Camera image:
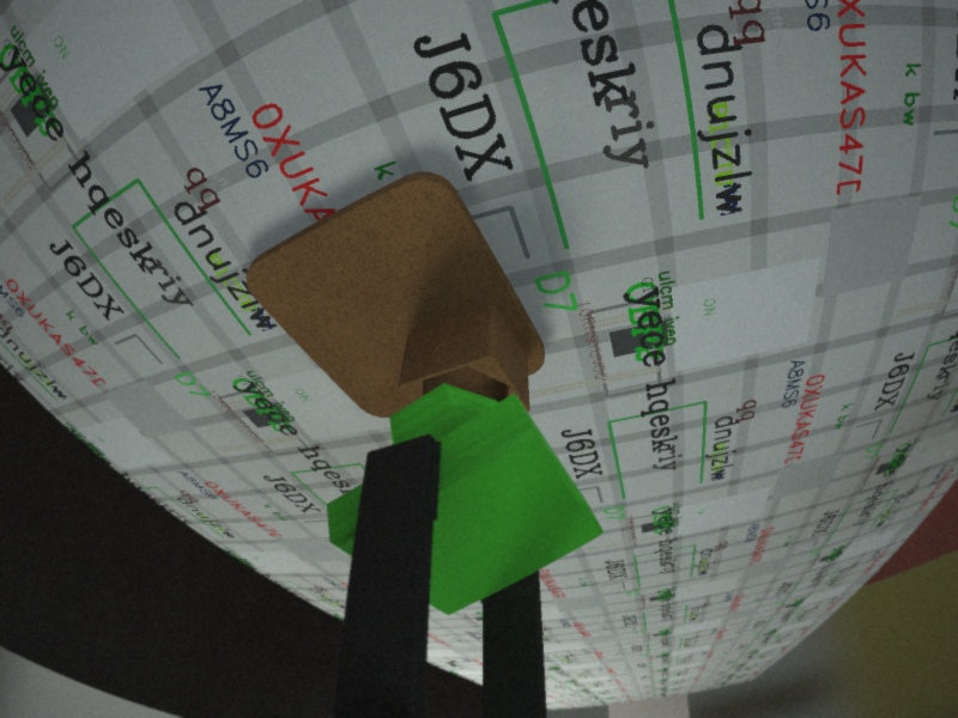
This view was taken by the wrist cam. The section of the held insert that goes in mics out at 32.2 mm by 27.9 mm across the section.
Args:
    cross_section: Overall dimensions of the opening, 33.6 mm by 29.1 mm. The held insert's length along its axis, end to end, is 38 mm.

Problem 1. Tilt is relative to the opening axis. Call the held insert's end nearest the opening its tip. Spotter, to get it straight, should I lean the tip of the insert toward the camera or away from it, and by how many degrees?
Toward the camera, 13°
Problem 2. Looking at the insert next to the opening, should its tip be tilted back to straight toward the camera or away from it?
Its tip should be tilted back toward the camera.
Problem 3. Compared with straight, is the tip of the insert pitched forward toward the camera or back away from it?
The tip is pitched back away from the camera.
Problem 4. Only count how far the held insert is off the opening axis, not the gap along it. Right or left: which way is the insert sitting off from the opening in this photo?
left
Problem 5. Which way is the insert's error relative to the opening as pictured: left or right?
Left
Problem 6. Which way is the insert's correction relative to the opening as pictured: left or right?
Right
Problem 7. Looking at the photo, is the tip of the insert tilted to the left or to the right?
To the left.
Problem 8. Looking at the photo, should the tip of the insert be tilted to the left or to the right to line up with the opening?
To the right.
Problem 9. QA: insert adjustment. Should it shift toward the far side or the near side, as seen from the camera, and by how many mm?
Far side, 26.6 mm
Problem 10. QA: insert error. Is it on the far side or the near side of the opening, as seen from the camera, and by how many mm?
Near side, 26.6 mm
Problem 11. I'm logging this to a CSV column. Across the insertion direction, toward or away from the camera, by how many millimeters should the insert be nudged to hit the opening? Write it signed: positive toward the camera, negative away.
-26.6
